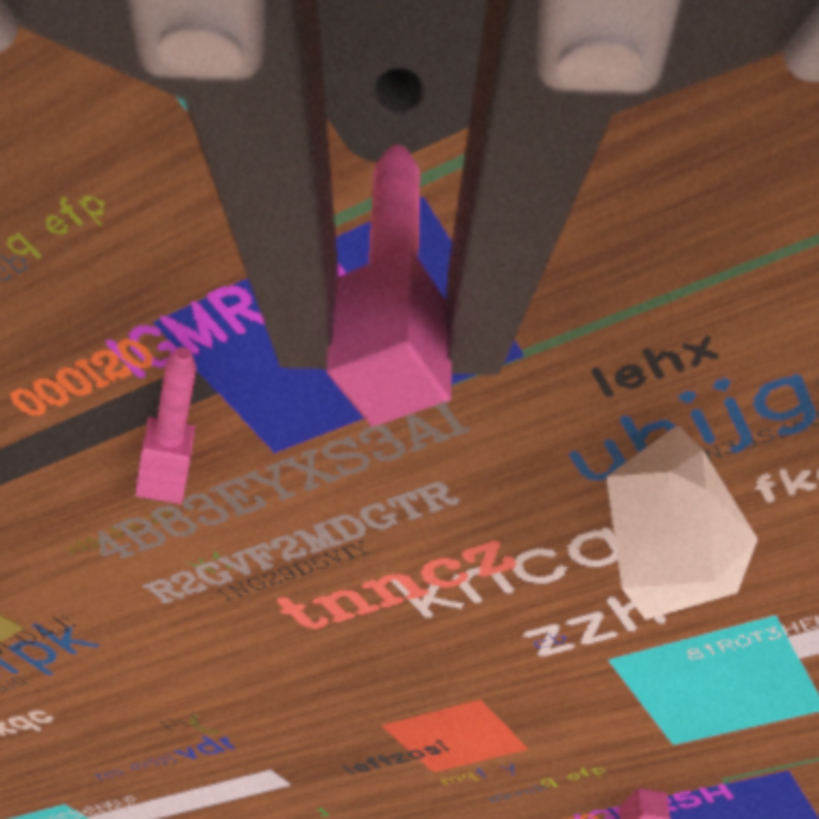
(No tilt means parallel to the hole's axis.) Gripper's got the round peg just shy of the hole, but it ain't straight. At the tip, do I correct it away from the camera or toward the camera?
Away
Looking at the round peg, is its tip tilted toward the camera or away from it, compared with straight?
toward
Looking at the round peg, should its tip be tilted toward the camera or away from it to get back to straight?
away
